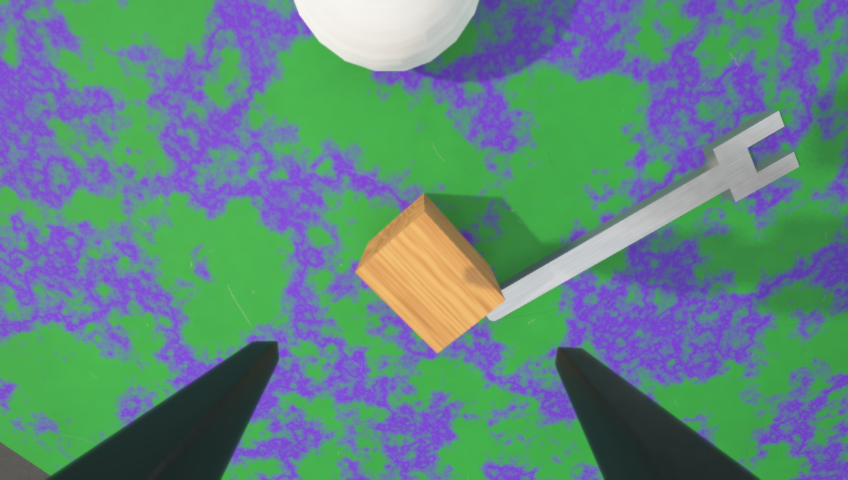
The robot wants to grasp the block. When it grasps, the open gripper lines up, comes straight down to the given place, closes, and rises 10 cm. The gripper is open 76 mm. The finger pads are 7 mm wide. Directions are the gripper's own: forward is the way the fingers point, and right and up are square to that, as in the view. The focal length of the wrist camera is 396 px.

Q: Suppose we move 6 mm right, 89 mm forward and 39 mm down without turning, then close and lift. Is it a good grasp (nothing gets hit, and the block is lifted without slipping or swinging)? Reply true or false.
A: false

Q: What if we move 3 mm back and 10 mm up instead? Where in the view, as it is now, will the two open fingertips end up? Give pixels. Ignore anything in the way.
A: (271, 322) and (564, 328)
